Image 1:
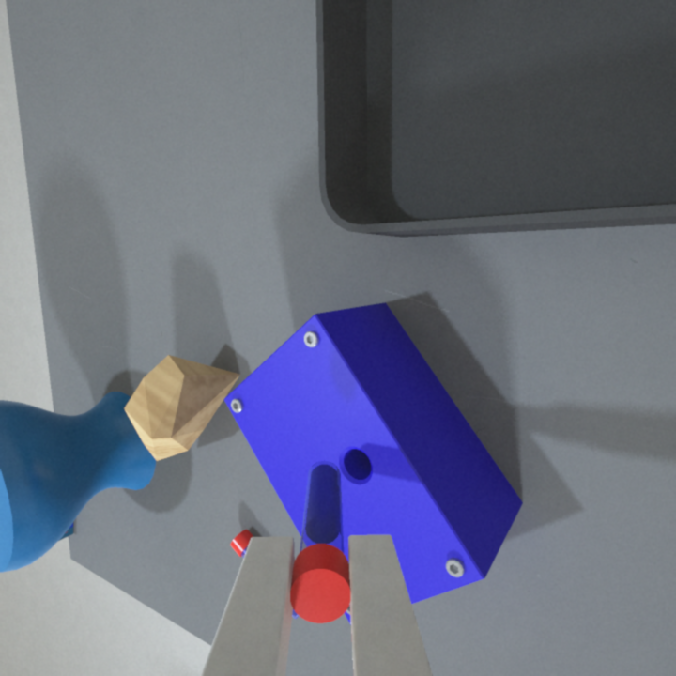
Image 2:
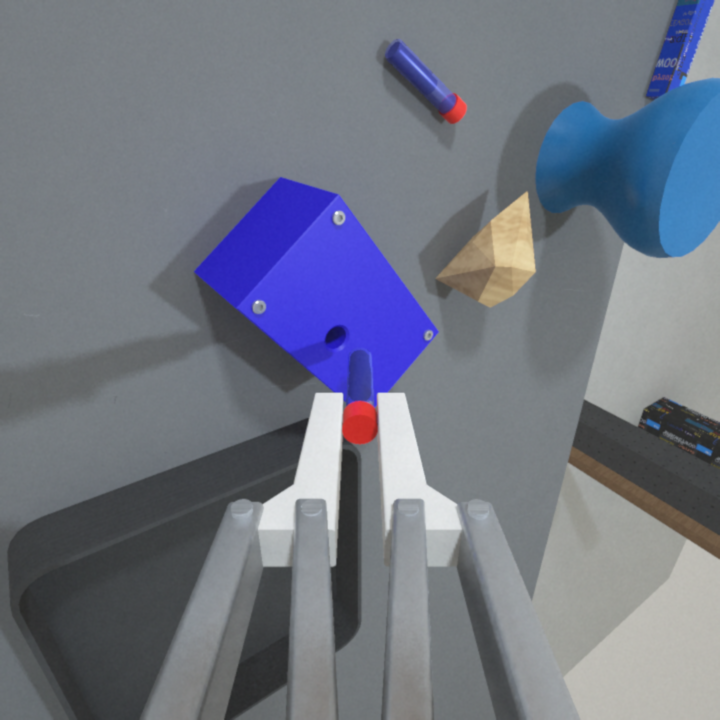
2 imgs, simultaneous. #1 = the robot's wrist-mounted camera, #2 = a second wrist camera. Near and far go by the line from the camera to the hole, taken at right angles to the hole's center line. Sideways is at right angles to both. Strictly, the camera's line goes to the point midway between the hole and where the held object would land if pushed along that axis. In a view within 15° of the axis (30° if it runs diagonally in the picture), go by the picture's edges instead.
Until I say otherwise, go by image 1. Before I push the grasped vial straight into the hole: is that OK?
Not yet. Tilt the grasped vial's back end 21.9 deg toward the top of the picture and 26.6 deg away from the viewer, pivoting on its tip. Shift the grasped vial 2.8 mm toward the bottom of the picture. Then guide it straight in.
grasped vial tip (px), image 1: (324, 474)
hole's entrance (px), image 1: (355, 465)
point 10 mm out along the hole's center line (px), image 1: (337, 478)
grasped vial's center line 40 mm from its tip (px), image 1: (321, 571)
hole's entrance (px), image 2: (337, 338)
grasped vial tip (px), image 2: (359, 356)
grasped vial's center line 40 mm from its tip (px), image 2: (359, 417)
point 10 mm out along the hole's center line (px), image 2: (350, 348)
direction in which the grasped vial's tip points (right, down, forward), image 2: [0.00, -0.47, 0.88]
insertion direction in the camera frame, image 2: [-0.56, -0.40, 0.73]
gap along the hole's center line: 13.9 mm
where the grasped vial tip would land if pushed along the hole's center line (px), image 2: (340, 343)
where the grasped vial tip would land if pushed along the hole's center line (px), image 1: (350, 456)
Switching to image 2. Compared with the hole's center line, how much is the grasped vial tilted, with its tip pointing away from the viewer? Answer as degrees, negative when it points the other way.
26.3
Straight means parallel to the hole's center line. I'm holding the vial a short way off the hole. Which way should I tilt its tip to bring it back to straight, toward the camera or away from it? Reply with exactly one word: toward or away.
toward
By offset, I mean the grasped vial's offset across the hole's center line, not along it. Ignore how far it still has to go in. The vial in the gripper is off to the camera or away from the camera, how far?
Away from the camera, 2.8 mm.
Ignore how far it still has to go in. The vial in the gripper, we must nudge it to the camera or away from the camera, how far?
To the camera, 2.8 mm.
